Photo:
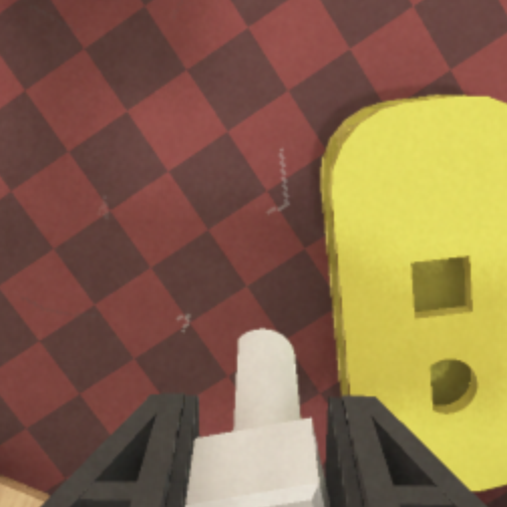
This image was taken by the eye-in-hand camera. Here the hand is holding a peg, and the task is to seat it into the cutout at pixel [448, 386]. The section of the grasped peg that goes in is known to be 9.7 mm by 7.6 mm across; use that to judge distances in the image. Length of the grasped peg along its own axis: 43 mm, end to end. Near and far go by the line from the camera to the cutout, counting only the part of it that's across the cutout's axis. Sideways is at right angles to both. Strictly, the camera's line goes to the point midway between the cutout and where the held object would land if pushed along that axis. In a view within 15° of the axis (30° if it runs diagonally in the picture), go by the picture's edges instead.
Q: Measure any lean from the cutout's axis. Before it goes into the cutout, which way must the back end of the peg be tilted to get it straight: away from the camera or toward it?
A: The back end must be tilted 5° toward the camera.
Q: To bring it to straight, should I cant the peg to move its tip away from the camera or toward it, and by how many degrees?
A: Tip away from the camera, 5°
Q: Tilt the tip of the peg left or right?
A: Left
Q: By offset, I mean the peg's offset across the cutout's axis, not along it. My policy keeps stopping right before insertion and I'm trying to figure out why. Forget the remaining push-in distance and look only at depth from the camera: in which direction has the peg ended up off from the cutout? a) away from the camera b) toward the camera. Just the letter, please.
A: b
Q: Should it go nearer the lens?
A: No
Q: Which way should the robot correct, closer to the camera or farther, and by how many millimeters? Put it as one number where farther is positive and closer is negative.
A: +23 mm
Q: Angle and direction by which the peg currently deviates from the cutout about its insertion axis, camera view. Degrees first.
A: 6° counterclockwise
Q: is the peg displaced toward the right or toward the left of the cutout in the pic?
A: toward the left
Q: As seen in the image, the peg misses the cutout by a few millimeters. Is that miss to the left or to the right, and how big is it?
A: To the left, 25 mm
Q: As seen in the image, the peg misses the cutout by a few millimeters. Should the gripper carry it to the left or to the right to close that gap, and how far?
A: To the right, 25 mm
